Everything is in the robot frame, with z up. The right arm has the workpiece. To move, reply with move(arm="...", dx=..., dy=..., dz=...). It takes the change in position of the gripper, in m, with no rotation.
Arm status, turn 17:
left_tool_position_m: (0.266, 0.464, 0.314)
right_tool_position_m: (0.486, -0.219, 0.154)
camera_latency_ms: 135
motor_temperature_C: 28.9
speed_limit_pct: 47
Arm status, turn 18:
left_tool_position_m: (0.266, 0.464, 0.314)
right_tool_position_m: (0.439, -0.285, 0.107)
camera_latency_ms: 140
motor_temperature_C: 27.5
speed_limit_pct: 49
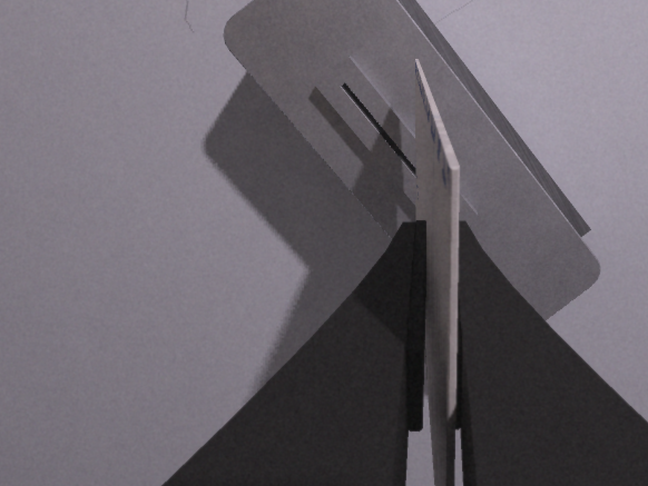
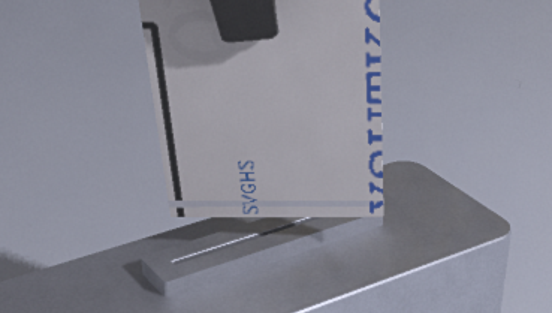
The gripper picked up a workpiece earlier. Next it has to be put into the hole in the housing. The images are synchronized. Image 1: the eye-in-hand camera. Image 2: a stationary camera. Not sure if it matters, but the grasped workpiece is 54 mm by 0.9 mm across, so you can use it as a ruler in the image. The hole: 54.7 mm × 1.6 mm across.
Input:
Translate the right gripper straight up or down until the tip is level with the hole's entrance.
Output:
move(arm="right", dx=0.000, dy=0.000, dz=-0.008)

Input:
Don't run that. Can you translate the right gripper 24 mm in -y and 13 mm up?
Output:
move(arm="right", dx=0.000, dy=-0.024, dz=0.013)

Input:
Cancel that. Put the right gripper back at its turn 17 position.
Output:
move(arm="right", dx=0.047, dy=0.066, dz=0.047)
